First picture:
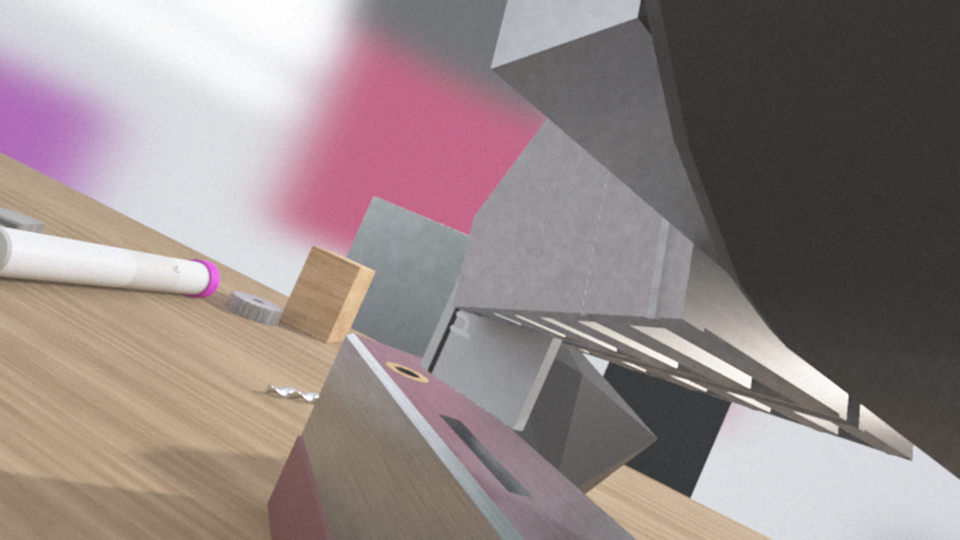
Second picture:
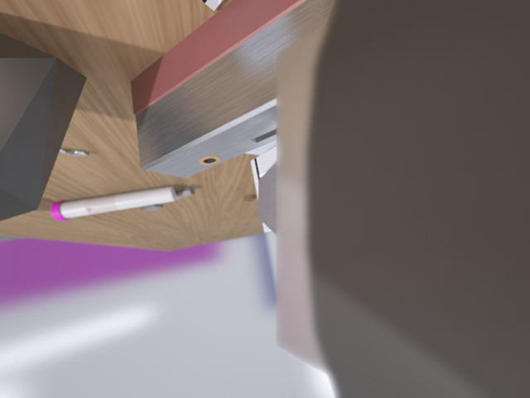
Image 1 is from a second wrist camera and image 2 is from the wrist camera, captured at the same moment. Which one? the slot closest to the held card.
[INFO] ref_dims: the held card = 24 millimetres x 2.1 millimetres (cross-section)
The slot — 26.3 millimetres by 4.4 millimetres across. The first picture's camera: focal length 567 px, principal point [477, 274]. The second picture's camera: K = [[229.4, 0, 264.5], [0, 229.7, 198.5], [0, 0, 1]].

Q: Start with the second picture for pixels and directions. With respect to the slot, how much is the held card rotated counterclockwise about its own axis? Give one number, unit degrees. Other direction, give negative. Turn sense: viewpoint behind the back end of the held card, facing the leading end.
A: 17
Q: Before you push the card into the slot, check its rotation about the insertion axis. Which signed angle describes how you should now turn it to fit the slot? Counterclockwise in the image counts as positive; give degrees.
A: -17°
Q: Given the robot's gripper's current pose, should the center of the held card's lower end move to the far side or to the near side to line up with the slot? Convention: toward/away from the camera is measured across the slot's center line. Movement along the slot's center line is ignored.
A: near side
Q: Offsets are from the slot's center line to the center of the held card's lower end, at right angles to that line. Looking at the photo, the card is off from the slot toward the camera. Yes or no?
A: No
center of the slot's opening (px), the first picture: [480, 450]
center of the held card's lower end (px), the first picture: [465, 396]
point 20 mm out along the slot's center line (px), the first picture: [535, 326]
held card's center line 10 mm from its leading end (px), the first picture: [491, 337]
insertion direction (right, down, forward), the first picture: [-0.41, 0.91, -0.03]
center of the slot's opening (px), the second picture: [282, 129]
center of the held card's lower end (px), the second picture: [271, 149]
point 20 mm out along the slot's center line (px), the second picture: [293, 177]
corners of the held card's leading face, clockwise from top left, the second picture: [250, 160], [292, 135], [295, 136], [254, 161]
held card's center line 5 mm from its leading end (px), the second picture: [273, 161]
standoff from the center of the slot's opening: 5.5 mm
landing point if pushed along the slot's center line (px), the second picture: [268, 137]
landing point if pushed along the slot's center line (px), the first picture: [451, 428]
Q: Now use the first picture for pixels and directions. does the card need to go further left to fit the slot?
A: no
